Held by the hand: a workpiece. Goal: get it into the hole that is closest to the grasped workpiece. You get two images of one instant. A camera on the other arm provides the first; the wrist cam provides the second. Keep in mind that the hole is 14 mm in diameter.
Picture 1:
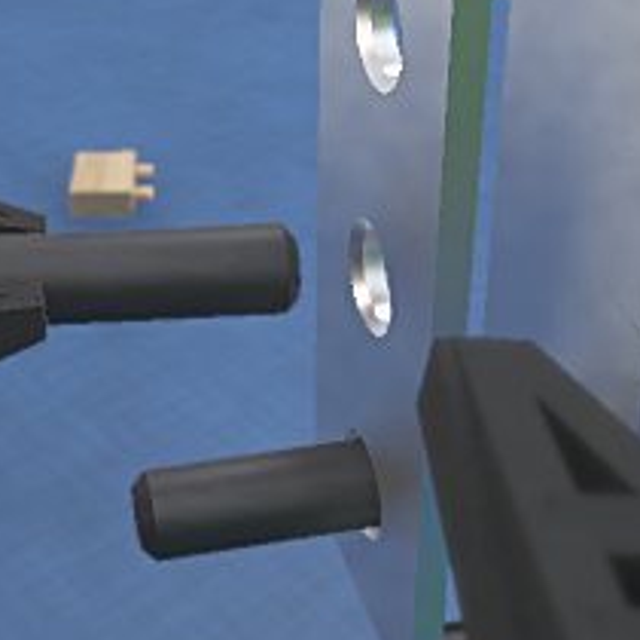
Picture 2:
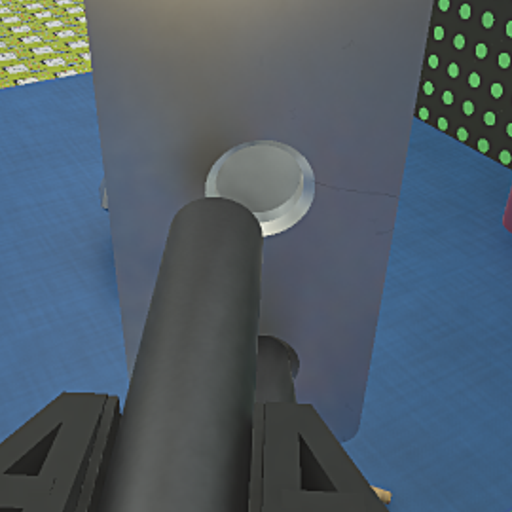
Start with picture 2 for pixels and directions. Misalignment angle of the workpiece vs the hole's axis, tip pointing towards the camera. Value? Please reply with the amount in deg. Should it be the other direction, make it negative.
-2.0

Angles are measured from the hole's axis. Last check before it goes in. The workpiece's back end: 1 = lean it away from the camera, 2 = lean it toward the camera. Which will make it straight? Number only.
1

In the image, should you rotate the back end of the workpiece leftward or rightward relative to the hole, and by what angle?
Rightward, 6.8°

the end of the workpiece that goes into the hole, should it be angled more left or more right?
left

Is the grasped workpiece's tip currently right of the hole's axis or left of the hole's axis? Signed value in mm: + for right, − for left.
-7.2
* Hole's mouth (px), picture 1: (369, 276)
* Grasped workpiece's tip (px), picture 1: (295, 267)
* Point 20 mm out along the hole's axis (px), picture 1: (234, 295)
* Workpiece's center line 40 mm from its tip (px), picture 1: (30, 280)
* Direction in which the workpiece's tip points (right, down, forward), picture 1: [1.00, -0.05, -0.01]
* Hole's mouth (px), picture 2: (260, 190)
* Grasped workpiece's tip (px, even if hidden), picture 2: (217, 231)
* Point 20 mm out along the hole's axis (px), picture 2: (273, 266)
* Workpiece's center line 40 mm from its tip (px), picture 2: (184, 443)
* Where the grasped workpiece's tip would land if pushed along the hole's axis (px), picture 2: (214, 199)
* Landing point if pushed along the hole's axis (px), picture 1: (352, 259)

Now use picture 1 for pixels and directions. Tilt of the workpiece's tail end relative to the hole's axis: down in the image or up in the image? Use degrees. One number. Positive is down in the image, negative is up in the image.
-4.9

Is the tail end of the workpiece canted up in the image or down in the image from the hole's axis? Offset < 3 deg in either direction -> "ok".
Up
